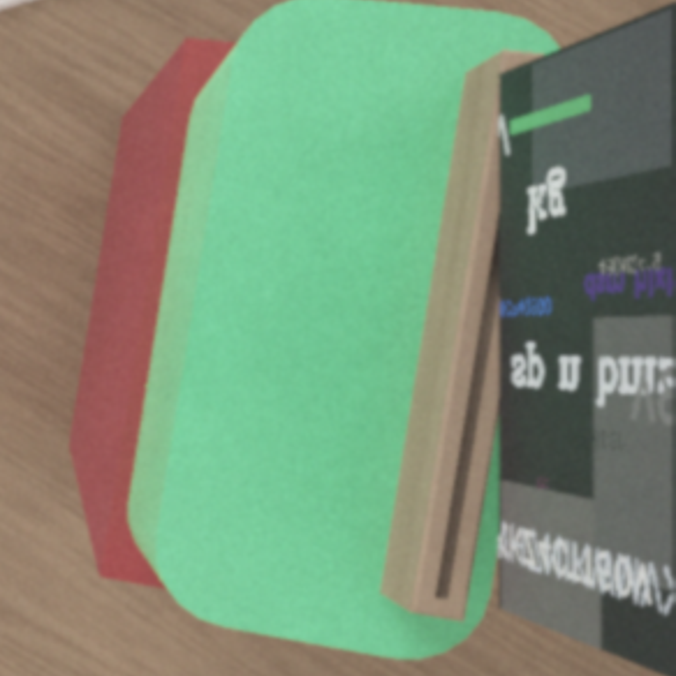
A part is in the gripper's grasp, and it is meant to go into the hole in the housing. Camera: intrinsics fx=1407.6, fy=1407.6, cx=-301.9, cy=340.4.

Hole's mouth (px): (484, 336)
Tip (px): (502, 340)
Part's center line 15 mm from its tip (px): (579, 340)
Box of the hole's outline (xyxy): [436, 80, 534, 590]
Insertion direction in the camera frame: [0.21, 0.01, 0.98]
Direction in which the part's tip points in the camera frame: [0.10, 0.00, 0.99]
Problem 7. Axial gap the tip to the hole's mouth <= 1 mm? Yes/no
Yes
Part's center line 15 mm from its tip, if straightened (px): (559, 339)
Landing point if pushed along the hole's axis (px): (501, 340)
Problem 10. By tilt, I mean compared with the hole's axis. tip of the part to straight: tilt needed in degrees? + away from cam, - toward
+6°
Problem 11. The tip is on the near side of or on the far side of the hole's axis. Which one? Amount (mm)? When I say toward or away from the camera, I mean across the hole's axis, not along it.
Far side, 1.5 mm
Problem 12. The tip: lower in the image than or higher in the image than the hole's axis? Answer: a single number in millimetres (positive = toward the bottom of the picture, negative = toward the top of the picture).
0.5
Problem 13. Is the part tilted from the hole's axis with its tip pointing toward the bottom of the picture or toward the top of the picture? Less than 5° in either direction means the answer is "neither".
neither
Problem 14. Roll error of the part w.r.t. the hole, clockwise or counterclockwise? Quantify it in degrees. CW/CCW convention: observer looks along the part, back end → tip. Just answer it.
Counterclockwise, 9°
